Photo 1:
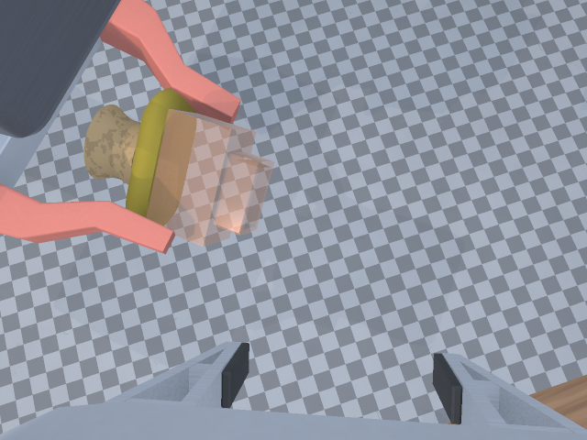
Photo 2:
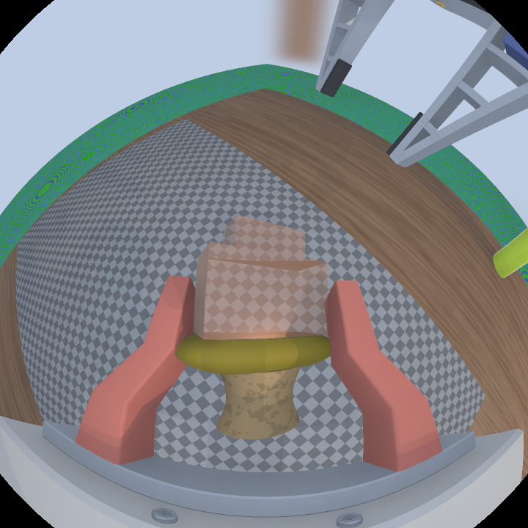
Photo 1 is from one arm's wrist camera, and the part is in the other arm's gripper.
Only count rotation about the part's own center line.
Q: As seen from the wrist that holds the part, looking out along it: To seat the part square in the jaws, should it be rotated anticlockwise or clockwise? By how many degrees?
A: 27° anticlockwise
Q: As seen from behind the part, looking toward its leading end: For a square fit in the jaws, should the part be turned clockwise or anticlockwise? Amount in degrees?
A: 27° anticlockwise
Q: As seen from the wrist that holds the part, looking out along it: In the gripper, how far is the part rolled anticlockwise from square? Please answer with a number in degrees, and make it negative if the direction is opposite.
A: -27
